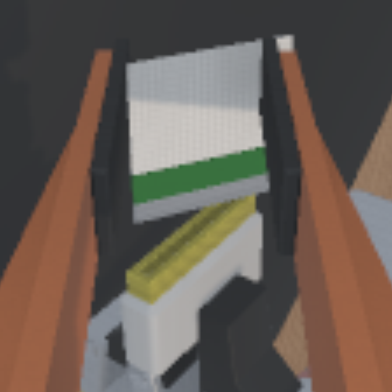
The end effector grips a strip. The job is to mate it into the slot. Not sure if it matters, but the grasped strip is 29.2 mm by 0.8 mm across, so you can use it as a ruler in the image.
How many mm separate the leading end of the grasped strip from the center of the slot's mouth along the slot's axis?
7.7 mm

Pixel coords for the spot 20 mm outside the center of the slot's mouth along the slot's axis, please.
(193, 139)

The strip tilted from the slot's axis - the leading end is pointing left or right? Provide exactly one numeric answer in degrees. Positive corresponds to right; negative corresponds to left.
-1

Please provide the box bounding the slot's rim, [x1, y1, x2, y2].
[139, 189, 244, 274]

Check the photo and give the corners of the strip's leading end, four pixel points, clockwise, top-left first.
(136, 220), (279, 185), (282, 187), (137, 222)

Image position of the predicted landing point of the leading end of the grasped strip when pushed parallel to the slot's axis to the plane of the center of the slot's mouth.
(211, 236)

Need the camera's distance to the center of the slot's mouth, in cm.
15.5 cm

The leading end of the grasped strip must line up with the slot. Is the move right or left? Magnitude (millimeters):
left, 3.0 mm

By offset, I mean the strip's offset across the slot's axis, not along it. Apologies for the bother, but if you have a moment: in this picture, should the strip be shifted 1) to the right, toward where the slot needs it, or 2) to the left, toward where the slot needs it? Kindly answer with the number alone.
2

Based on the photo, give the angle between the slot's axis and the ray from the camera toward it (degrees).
52 degrees

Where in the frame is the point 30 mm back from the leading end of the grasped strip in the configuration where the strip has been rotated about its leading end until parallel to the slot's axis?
(209, 53)

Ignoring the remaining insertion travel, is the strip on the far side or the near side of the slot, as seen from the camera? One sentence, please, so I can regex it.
It is on the near side.

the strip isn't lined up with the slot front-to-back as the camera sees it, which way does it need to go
back, away from the camera

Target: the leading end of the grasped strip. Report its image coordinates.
(211, 203)

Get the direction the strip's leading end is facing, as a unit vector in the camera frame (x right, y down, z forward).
[0.00, 0.88, 0.47]

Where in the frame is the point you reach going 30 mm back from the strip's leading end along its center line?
(212, 53)

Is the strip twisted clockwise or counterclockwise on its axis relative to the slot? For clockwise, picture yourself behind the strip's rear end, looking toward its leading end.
clockwise

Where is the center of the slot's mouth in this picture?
(195, 229)

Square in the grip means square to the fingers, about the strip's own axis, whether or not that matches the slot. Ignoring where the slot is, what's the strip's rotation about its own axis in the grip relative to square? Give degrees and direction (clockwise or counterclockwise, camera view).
22° counterclockwise

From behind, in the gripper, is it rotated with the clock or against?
against
